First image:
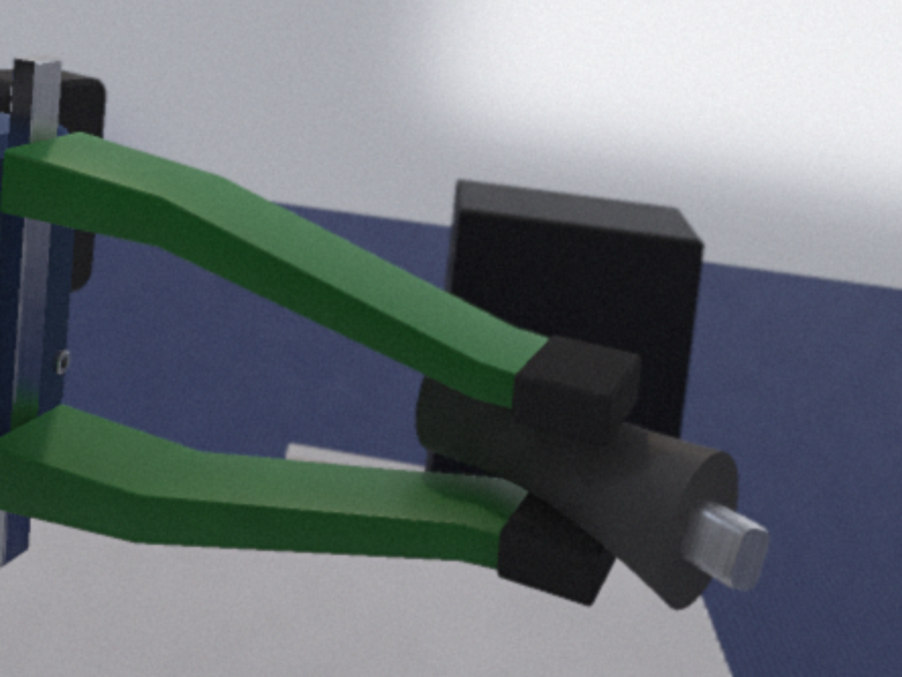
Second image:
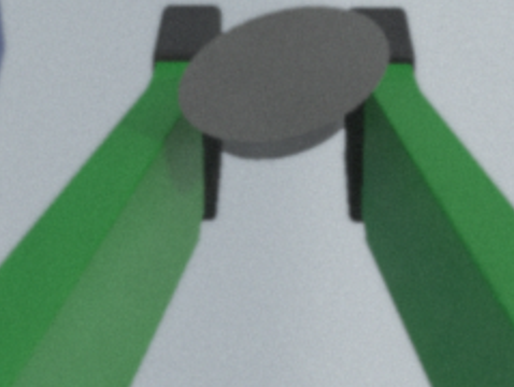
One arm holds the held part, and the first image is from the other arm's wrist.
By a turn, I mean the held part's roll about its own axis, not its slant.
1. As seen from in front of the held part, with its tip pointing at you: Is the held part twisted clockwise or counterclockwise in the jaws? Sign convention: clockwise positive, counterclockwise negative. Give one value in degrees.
17
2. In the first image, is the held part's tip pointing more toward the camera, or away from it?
Toward
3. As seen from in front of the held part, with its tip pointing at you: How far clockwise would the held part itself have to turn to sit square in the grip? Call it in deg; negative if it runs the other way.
-17
